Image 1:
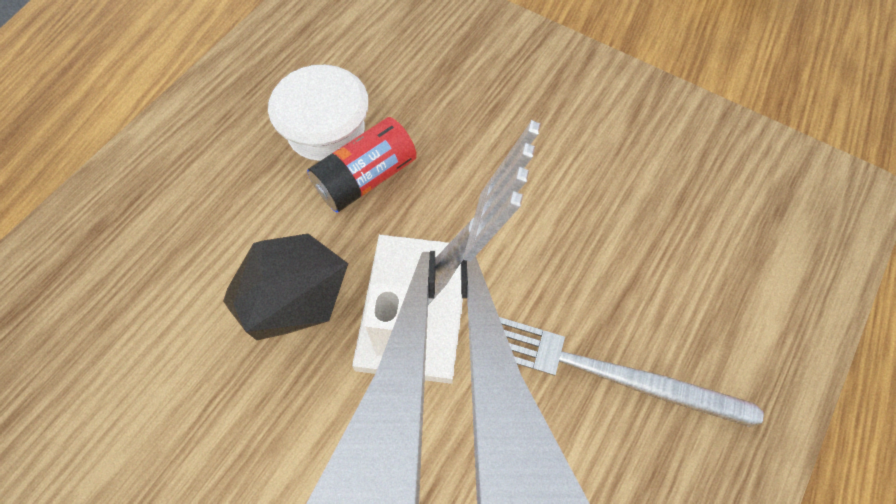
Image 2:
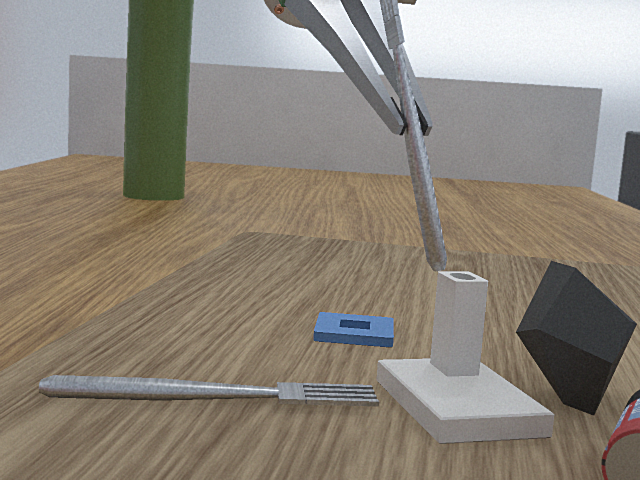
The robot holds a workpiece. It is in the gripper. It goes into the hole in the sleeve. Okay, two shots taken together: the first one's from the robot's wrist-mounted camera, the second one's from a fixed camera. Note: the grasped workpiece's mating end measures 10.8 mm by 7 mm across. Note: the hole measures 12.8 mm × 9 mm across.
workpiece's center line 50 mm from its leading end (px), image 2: [415, 145]
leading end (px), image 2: [438, 269]
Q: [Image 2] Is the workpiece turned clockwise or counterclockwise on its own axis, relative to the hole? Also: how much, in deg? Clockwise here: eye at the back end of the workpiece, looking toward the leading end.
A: clockwise, 7 deg
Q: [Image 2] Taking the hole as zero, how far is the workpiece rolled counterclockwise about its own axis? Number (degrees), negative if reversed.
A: -7
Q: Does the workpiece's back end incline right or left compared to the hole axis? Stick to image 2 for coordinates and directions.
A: left
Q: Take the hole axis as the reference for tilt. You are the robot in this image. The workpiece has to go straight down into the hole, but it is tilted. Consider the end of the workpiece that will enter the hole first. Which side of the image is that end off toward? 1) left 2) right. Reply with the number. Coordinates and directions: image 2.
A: 2
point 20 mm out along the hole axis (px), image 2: [467, 227]
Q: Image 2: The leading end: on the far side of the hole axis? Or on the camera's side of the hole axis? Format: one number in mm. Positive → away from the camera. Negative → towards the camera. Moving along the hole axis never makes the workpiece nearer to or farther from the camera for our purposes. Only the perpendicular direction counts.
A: -7
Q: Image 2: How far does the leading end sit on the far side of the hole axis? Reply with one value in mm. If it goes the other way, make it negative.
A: -7
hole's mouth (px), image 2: [462, 276]
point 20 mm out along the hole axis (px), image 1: [381, 286]
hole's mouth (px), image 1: [386, 306]
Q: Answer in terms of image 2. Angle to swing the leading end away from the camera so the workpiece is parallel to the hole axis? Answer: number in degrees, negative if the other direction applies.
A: +1
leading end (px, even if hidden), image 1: [416, 302]
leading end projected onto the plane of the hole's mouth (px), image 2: [438, 277]
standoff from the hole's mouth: 3 mm
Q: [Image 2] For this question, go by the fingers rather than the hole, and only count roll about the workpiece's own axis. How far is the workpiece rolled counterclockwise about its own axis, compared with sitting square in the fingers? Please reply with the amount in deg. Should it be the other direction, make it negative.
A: -15
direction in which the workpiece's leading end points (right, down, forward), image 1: [-0.21, 0.29, 0.93]
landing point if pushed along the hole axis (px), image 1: [416, 305]
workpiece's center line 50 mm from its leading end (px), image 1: [443, 267]
